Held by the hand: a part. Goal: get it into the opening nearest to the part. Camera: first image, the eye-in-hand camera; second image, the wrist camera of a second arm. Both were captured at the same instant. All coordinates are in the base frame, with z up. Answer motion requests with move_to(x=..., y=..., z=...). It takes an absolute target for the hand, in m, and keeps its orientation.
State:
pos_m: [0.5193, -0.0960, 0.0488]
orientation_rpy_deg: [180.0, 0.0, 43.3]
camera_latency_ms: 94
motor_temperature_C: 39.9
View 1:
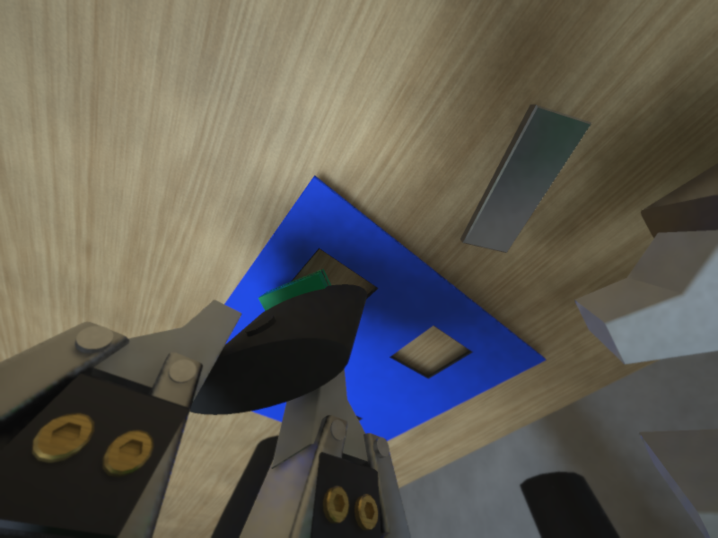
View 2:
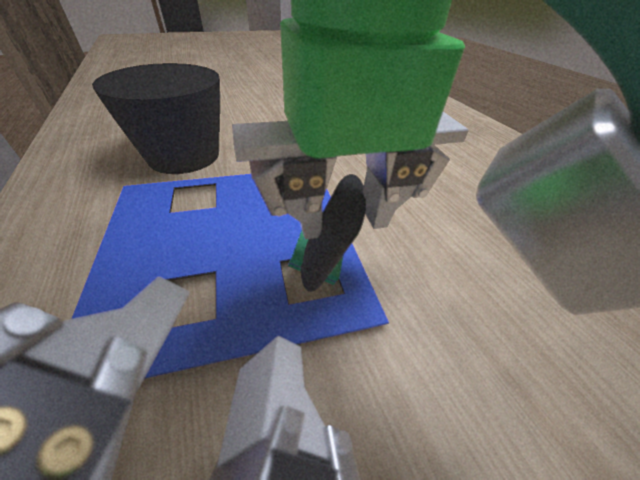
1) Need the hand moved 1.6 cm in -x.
move_to(x=0.5033, y=-0.0960, z=0.0488)
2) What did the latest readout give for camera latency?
94 ms
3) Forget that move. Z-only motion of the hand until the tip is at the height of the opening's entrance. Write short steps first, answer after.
Now at [0.5193, -0.0960, 0.0488]
Move by [0.0000, 0.0000, -0.0086]
x: 0.5193 + 0.0000 = 0.5193
y: -0.0960 + 0.0000 = -0.0960
z: 0.0488 - 0.0086 = 0.0402
Answer: move_to(x=0.5193, y=-0.0960, z=0.0402)
